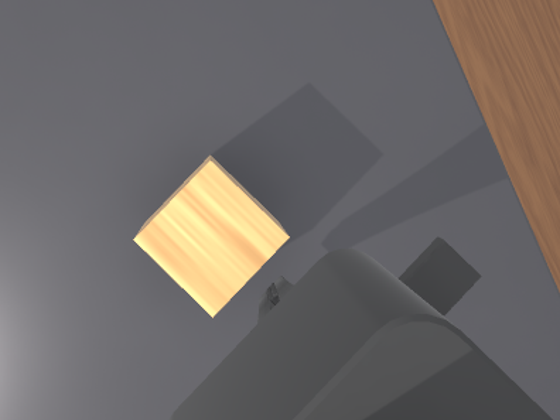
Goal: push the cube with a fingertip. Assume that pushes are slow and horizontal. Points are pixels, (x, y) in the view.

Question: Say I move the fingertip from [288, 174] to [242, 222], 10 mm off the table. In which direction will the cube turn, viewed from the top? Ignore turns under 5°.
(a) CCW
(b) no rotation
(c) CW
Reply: c
